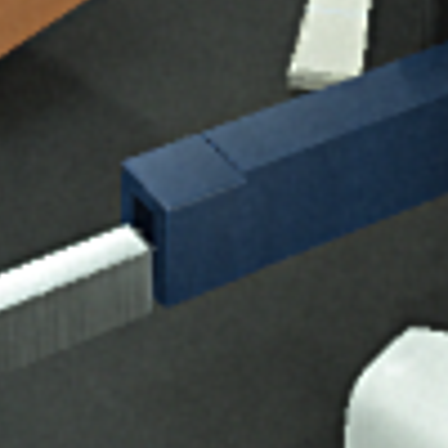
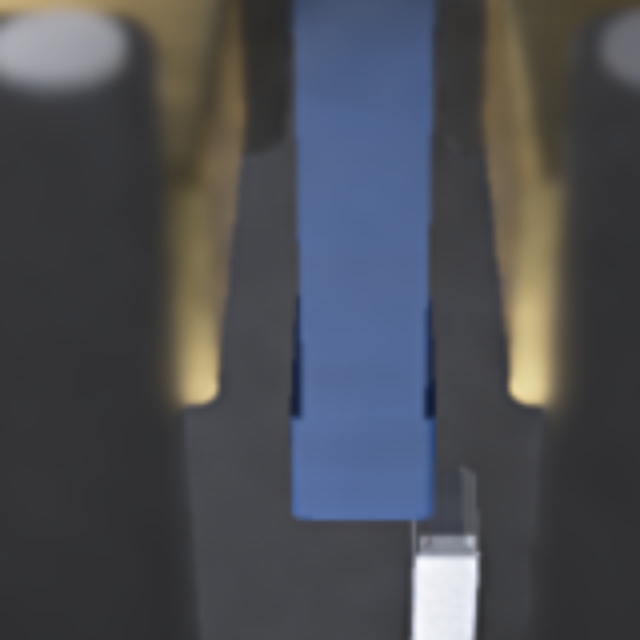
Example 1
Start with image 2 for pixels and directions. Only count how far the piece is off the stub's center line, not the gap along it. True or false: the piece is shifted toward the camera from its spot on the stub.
False
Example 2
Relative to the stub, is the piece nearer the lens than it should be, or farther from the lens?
Farther
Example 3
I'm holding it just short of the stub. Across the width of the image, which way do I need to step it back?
To the right.
